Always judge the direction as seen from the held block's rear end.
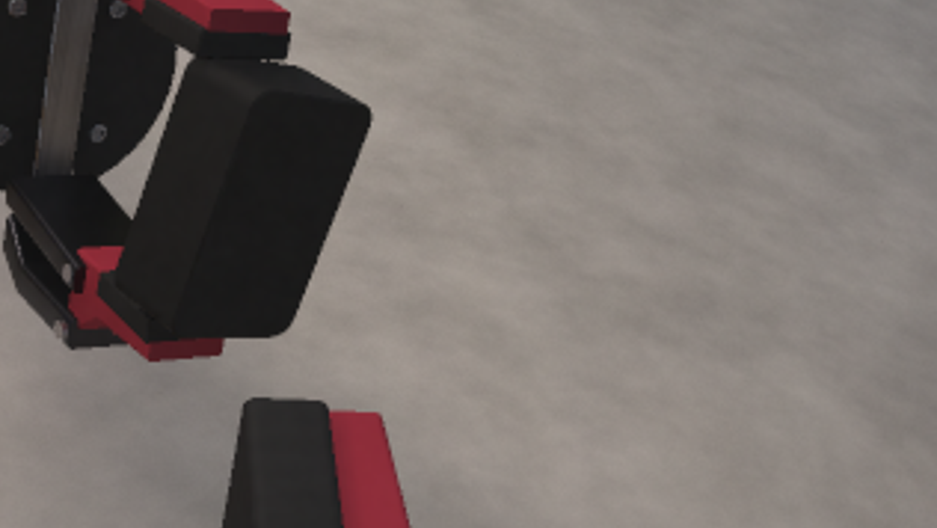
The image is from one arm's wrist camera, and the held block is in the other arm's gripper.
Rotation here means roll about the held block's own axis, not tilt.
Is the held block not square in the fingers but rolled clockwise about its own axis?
no
